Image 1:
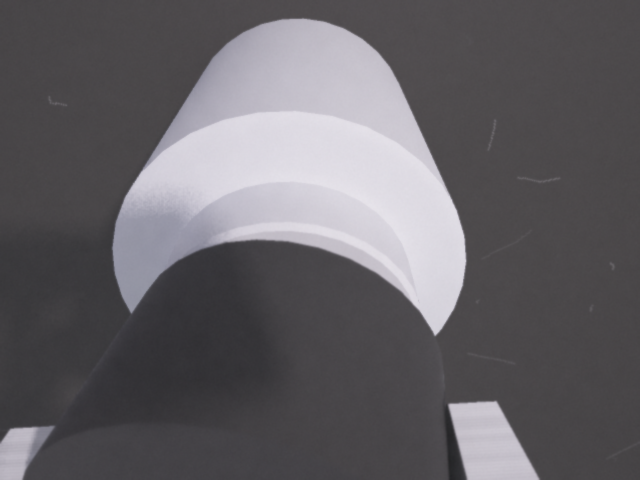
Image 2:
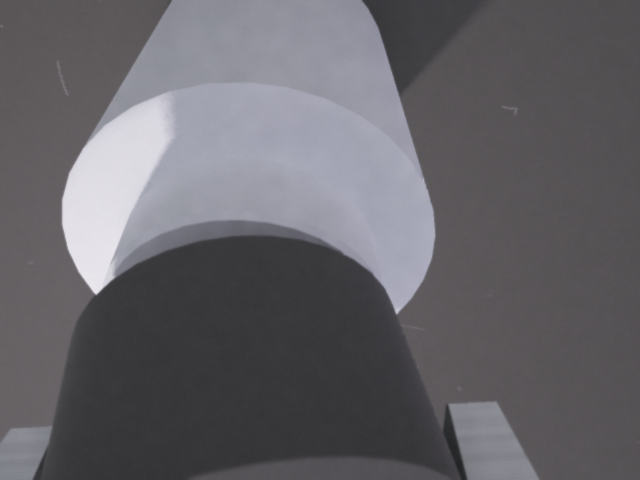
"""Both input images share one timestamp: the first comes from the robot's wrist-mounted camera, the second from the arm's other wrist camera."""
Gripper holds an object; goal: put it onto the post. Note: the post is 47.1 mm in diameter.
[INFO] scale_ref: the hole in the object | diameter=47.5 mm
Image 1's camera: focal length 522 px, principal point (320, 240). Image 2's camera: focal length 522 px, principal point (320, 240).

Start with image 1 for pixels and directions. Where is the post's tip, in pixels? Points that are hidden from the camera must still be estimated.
(287, 341)

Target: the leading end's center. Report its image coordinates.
(285, 367)

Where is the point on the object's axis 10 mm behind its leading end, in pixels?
(271, 418)

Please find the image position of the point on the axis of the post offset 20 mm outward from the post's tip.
(281, 441)

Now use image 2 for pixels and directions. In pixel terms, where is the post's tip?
(245, 324)

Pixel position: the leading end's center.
(242, 355)

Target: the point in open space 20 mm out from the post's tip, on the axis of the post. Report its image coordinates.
(233, 436)

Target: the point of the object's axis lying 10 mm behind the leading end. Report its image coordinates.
(247, 410)

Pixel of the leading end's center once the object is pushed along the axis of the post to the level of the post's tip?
(245, 324)

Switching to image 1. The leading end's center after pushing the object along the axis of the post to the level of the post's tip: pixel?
(287, 340)

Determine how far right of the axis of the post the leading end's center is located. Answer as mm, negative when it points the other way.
0.0

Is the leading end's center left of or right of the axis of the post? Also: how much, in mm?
0.0 mm

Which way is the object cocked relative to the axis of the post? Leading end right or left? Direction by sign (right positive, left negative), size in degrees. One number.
9.3

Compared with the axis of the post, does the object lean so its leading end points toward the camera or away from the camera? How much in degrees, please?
1.0 deg toward

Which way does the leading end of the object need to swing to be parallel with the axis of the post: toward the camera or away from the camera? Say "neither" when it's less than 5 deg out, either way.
neither

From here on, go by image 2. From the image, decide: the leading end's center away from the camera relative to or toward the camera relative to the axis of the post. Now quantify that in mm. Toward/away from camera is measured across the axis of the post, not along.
0.1 mm away
